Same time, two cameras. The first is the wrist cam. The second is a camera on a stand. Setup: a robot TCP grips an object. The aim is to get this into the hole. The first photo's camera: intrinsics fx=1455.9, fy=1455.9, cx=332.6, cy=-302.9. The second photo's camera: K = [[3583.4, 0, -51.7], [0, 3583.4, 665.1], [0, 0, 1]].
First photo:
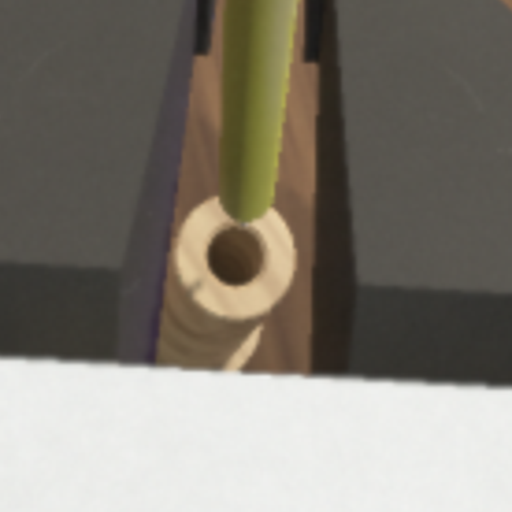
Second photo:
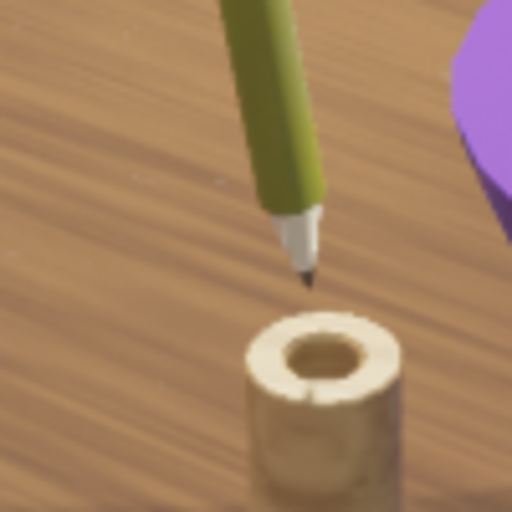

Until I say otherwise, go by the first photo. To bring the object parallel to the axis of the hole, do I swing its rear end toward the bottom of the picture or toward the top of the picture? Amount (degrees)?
1° down
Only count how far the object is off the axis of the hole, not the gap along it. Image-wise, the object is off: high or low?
High
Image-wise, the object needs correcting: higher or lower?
Lower
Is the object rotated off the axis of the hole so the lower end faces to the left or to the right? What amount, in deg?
9° right
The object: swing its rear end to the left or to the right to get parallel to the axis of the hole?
Right
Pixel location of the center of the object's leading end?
(243, 224)
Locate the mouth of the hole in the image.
(235, 255)
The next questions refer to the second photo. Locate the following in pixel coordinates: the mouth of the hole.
(324, 356)
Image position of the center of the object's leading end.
(309, 287)
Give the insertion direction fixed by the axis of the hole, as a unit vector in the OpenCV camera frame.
[0.07, 0.76, 0.65]
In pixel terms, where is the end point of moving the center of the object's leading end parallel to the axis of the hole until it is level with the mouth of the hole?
(310, 350)
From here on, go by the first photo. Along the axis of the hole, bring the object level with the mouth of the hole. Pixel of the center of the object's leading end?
(232, 241)
